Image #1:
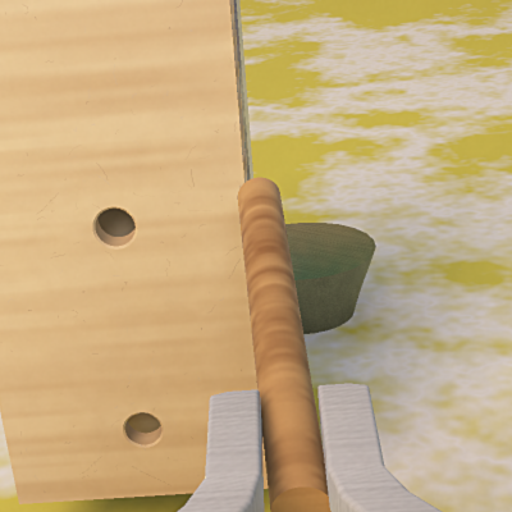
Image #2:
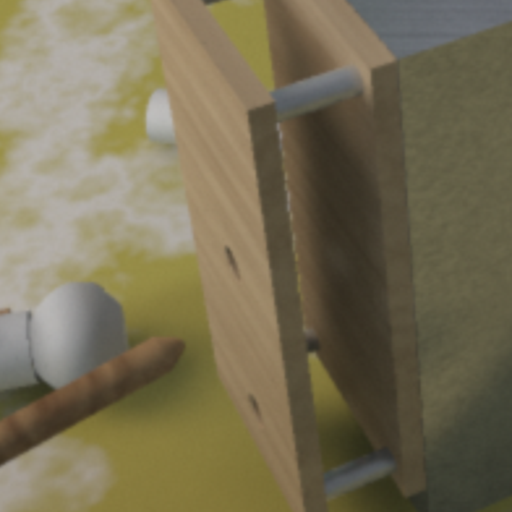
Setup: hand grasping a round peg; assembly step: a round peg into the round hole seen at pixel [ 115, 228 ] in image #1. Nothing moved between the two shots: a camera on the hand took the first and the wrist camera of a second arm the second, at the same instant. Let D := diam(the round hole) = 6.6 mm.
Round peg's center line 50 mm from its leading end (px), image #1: [286, 395]
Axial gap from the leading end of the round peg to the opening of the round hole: 16 mm
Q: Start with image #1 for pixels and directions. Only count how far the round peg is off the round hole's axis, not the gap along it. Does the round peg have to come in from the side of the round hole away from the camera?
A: No
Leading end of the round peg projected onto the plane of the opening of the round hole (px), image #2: [279, 305]
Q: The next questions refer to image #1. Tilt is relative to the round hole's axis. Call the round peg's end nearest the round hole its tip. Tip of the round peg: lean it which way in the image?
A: Right
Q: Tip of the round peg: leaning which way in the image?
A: Left
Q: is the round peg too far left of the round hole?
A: no
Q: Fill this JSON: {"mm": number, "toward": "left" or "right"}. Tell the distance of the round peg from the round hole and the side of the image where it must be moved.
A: {"mm": 21, "toward": "left"}
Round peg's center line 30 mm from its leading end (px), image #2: [8, 439]
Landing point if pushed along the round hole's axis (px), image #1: [256, 150]
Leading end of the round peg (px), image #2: [183, 342]
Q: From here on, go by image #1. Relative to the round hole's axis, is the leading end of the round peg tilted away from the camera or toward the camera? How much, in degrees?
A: Toward, 8 deg
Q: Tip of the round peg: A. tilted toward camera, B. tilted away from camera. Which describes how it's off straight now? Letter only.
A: A
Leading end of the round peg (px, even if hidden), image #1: [257, 184]
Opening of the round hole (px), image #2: [232, 264]
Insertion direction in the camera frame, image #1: [0.03, -0.48, 0.88]
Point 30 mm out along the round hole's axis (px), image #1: [94, 305]
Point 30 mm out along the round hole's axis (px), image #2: [68, 325]
